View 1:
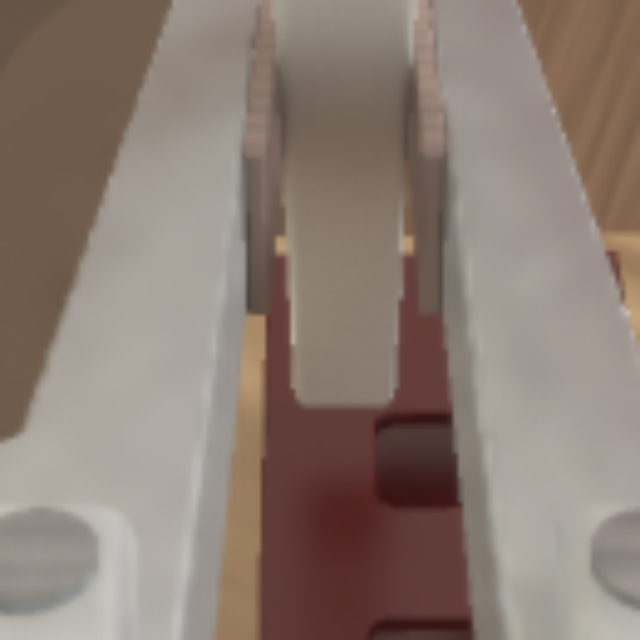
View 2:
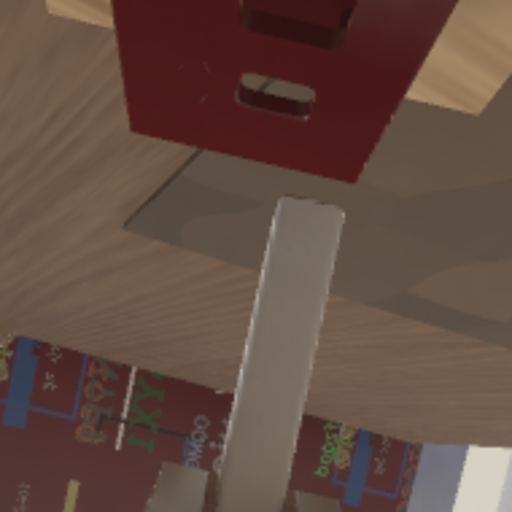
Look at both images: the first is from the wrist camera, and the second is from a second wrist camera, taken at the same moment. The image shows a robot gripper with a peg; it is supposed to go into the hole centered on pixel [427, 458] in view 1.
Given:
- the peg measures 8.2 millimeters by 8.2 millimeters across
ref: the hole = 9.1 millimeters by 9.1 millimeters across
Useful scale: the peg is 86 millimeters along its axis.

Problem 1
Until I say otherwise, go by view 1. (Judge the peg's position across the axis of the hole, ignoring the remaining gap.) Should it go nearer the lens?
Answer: Yes

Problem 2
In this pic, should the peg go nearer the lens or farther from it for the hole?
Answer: Nearer

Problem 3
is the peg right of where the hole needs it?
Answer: no

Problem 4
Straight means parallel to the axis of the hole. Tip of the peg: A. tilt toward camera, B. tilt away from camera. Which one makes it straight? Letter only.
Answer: A

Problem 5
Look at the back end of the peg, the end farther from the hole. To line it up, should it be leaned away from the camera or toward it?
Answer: Away
